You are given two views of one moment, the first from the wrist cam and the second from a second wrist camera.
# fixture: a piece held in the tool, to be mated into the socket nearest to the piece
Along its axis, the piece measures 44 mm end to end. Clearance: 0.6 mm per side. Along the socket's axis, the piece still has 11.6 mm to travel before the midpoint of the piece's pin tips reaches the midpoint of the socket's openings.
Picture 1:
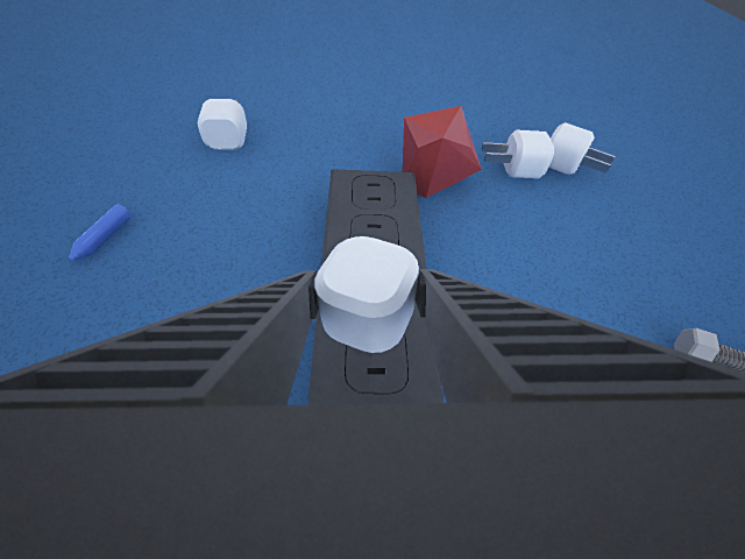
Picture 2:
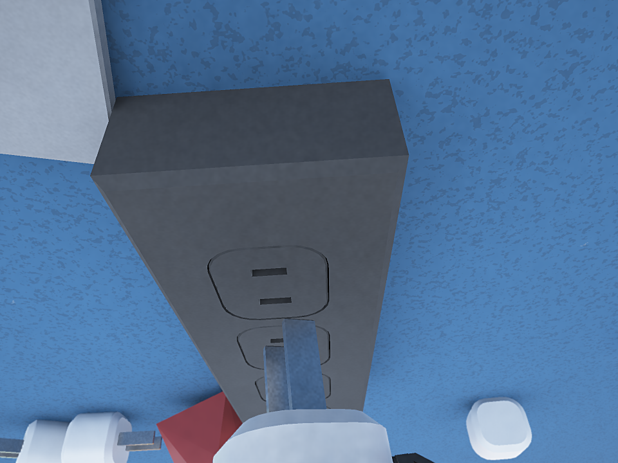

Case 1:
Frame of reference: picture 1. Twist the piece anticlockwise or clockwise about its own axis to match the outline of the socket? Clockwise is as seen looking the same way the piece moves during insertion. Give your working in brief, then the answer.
Across its tip, its midline runs from (362, 340) to (377, 346)
Matched to the socket, that would run from (361, 343) to (378, 343)
So it's rolled about 24° clockwise
Answer: Anticlockwise

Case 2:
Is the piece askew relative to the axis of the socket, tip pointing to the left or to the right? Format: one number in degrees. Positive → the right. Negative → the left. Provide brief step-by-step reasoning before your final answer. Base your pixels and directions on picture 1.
Tip at (369, 343)
30 mm back along its center line: (368, 295)
If it were straight, that would be at (374, 296)
The difference has a component of 6.5 px to the left
At about 3.13 px/mm, that's 6.5 / 3.13 = 2.1 mm
Its tail end leans asin(2.1 / 30) = 4° that way, so its tip points to the right
Answer: 4

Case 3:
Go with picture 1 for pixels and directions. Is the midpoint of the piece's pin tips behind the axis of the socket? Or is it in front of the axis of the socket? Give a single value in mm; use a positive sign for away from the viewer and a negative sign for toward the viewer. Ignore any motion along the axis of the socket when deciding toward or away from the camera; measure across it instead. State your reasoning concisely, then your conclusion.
Picture 1: tip at (369, 343), socket at (376, 356)
Picture 2: tip at (287, 333), socket at (272, 287)
Let g be the gap along the axis, d the offset away from picture 1's camera, and s the offset to the right in picture 1
s ≈ -3.2 mm
In picture 1 it looks 4.6 mm out along the axis: 0.47 g + 0.88 d + 0.02 s = 4.6
In picture 2 it looks 9.5 mm out along the axis: 0.86 g + 0.5 d = 9.5
Solving: g = 11.6 mm, d = -0.9 mm
Answer: -0.9

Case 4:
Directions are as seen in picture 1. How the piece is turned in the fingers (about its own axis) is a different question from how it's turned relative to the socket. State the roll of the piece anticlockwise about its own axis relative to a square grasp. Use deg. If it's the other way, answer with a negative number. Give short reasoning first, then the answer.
Across its tip, its midline runs from (362, 340) to (377, 346)
Square in the fingers, that would run from (361, 343) to (378, 343)
So it's rolled about 24° clockwise
Answer: -24

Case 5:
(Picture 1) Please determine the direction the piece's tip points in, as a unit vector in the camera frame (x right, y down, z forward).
[0.01, 0.63, 0.77]

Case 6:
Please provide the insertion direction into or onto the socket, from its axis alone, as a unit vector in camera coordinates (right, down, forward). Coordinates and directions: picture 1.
[-0.06, 0.63, 0.77]

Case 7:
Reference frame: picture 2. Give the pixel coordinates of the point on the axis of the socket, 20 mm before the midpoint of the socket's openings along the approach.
(272, 376)

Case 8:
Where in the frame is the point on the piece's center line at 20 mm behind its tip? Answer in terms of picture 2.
(297, 437)

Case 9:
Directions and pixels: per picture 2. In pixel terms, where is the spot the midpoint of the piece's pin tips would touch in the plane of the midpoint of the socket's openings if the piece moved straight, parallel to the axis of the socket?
(286, 285)

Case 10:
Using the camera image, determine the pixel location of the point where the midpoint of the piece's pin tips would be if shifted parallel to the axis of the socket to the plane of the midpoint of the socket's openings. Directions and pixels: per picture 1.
(368, 357)
